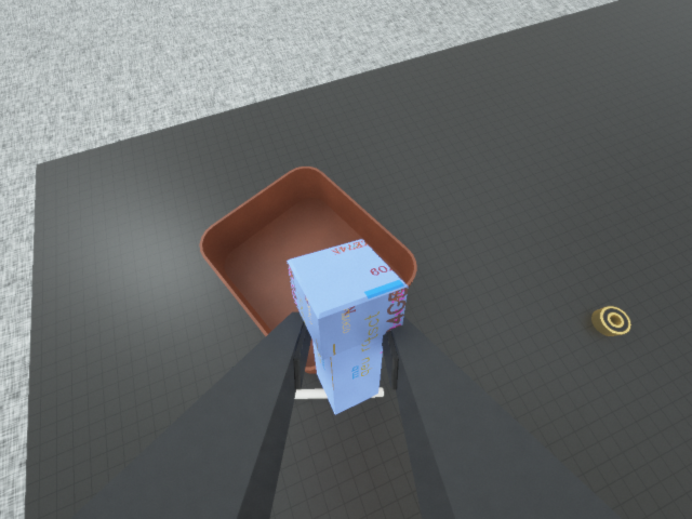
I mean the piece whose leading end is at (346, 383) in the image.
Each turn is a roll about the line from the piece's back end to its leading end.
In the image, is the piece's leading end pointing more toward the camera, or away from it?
Away

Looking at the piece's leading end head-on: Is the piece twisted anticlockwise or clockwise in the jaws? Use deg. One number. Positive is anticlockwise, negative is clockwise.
-26

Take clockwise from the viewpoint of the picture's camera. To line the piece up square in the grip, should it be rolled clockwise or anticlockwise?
Clockwise
